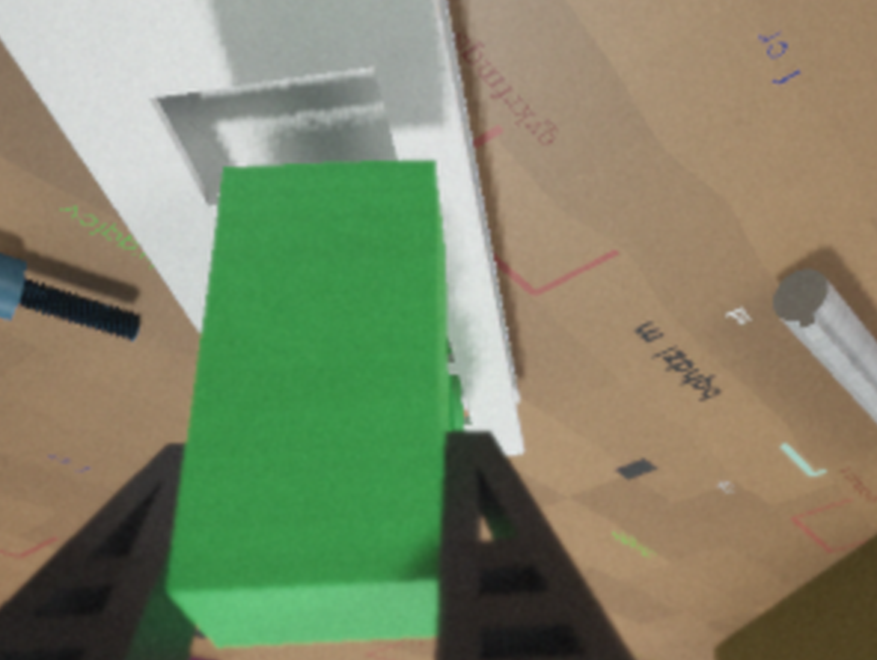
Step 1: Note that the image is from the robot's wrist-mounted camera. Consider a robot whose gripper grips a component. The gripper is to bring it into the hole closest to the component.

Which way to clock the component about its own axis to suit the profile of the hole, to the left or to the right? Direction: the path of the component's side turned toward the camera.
left
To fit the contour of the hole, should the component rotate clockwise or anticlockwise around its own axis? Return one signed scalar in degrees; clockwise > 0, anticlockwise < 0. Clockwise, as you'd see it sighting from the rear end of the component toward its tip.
-5
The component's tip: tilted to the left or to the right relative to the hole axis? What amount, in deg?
2 degrees right
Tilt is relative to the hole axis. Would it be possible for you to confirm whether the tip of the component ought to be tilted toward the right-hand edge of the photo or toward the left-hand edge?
It ought to be tilted toward the left-hand edge.
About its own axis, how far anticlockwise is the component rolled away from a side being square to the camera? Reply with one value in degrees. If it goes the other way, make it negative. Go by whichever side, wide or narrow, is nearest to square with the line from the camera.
12
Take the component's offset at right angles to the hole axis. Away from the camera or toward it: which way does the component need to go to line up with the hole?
away
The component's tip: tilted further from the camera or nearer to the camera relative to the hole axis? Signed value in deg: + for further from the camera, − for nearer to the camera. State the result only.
1
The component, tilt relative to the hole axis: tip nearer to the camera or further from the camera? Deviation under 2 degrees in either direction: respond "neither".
neither
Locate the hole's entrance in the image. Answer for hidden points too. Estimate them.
(284, 141)
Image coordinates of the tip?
(341, 209)
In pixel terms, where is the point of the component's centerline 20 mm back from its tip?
(334, 353)
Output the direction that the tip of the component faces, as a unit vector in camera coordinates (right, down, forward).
[-0.05, -0.89, 0.46]
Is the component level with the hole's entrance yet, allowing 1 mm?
no
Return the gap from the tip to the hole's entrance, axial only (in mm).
11.7
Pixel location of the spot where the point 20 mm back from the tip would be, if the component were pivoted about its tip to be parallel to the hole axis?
(341, 355)
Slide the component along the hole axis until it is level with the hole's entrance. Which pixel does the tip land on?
(341, 135)
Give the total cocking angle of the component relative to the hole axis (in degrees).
2
